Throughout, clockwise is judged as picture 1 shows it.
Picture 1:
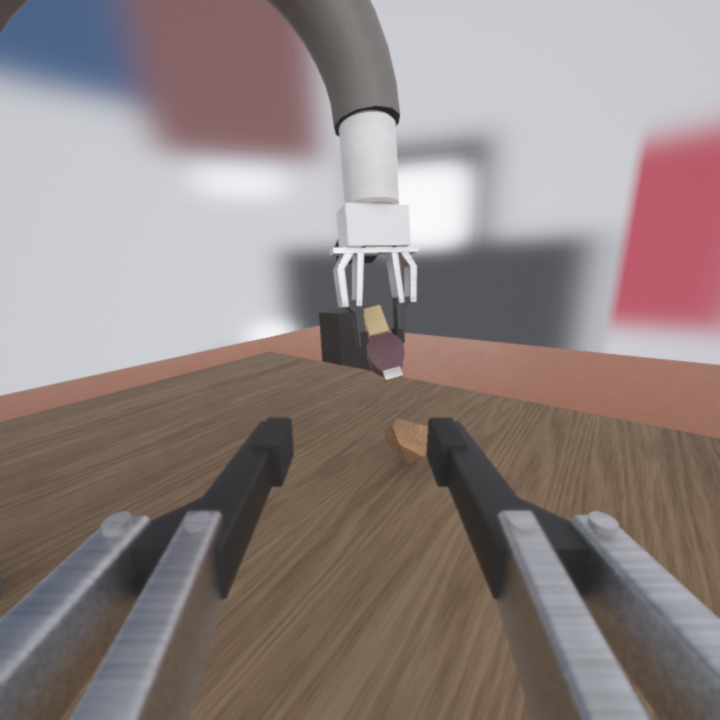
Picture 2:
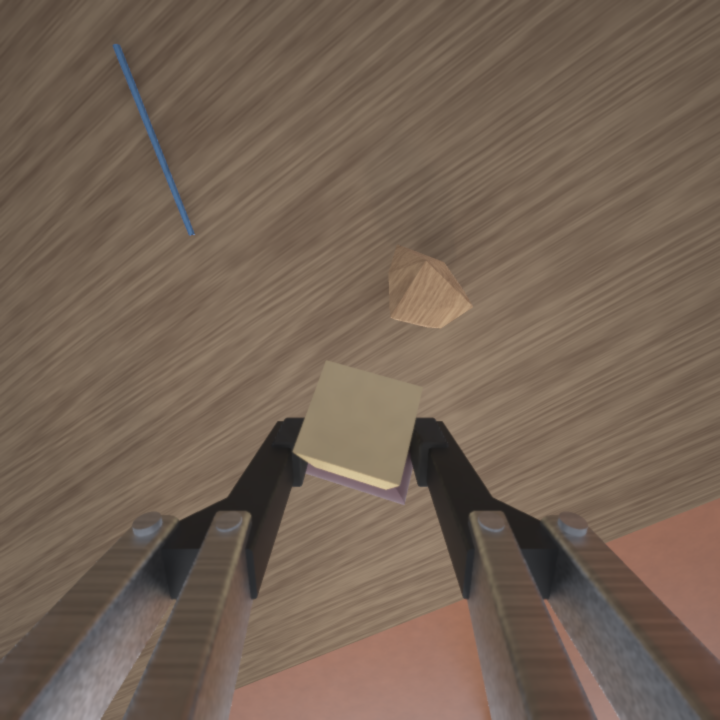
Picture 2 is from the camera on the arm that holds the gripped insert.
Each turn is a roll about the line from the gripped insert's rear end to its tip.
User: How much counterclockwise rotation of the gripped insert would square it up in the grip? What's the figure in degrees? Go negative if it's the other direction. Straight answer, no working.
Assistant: -17
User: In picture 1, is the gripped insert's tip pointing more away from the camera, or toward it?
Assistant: toward
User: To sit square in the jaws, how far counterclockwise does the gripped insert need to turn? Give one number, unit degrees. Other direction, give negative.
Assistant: -17
